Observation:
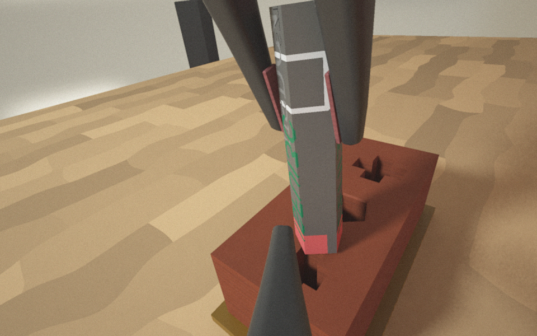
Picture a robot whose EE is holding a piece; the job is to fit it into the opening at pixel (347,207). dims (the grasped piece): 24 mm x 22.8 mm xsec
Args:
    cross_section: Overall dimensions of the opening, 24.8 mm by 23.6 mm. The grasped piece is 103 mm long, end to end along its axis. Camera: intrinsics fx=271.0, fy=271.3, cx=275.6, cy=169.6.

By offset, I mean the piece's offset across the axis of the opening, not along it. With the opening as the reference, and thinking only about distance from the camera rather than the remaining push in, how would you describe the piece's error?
Closer to the camera than the target
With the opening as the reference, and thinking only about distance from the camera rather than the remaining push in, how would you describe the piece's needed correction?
Further from the camera
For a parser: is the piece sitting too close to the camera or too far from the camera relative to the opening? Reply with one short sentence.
It is too close to the camera.
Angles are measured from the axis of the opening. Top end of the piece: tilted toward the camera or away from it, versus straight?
Away
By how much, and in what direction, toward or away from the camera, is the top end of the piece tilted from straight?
1.6° away from the camera
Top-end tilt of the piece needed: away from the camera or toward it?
The top end needs tilting 1.6° toward the camera.
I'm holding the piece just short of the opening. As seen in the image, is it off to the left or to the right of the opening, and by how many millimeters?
To the left, 14 mm
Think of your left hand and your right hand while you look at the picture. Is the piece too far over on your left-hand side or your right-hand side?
It's too far over on the left-hand side.
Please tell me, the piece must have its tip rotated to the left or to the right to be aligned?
To the left.
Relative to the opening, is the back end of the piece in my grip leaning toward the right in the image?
No
